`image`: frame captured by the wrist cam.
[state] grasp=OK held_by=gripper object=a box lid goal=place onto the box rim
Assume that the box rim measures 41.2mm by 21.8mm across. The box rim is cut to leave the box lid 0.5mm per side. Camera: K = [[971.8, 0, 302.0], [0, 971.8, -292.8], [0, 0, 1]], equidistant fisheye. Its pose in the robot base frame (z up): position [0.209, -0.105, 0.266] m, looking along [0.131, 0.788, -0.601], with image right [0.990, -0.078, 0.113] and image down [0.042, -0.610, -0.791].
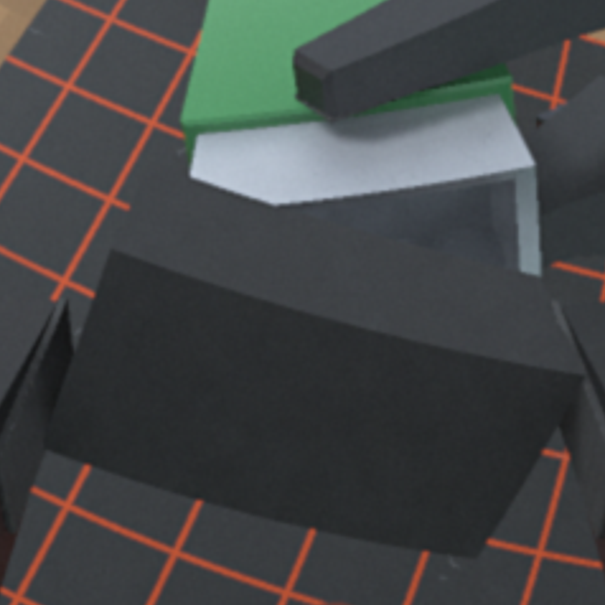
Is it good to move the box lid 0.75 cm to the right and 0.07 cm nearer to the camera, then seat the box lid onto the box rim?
Not yet. Swing the box lid's rear end 6.5° further from the camera, pivoting on its leading end. Roll it 26.8° anticlockwise, as seen from its rear end. Then make that move, and guide it straight on.
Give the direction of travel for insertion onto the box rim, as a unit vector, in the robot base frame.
[0.11, 0.81, -0.58]
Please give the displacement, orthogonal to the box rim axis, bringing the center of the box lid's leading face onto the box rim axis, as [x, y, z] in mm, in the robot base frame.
[7.3, 0.3, 1.9]
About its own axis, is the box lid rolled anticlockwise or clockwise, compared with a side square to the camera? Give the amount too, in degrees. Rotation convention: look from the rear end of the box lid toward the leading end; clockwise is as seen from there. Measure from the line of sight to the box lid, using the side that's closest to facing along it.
19.0° clockwise
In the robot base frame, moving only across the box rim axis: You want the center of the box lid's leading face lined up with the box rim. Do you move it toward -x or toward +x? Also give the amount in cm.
0.73 cm +x
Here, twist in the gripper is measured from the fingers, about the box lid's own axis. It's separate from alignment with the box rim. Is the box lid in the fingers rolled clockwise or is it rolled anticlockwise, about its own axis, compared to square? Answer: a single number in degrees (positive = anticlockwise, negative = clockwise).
-18.9
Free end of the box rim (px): (369, 268)
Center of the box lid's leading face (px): (309, 318)
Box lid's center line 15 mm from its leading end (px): (308, 391)
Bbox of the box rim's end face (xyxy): [183, 165, 541, 351]
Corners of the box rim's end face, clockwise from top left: (183, 212), (535, 165), (541, 306), (214, 351)
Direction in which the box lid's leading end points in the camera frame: [0.01, 0.08, 1.00]
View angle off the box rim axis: 35.1°
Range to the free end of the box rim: 12.2 cm
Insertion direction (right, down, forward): [-0.02, -0.03, 1.00]
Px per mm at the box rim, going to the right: 8.4
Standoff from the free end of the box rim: 0.83 cm
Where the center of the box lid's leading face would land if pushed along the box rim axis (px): (307, 278)
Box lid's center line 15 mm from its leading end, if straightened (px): (312, 404)
